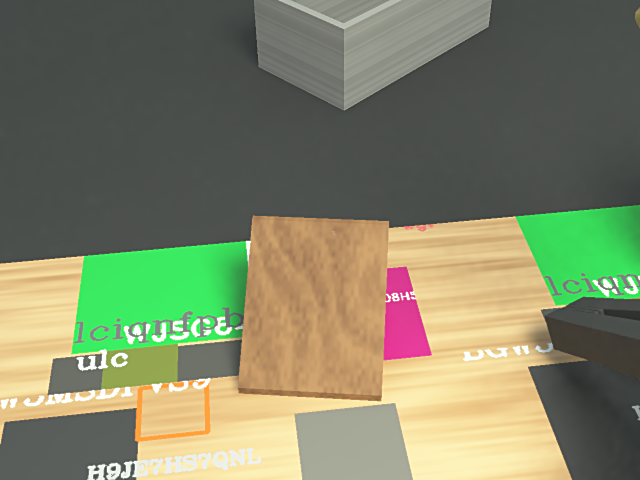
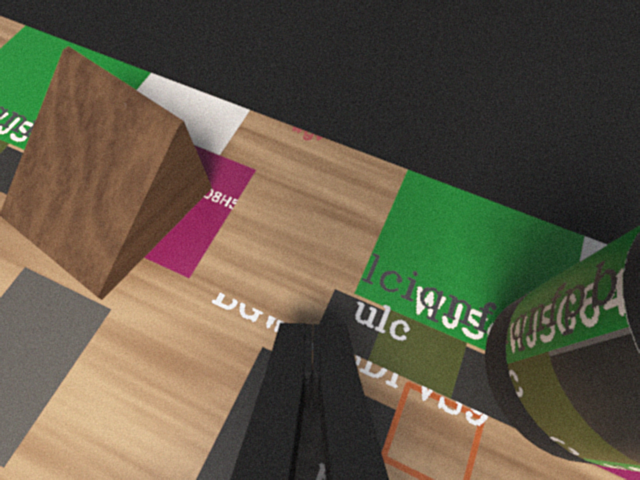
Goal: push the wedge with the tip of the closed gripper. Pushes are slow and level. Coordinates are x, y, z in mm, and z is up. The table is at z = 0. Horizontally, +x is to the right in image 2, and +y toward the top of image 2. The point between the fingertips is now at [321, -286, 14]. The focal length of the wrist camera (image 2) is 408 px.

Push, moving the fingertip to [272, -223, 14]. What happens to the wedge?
It slides, and turns counterclockwise by about 30° (seen from above).

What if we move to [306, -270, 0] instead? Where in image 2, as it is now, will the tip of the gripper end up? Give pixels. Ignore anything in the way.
[264, 298]
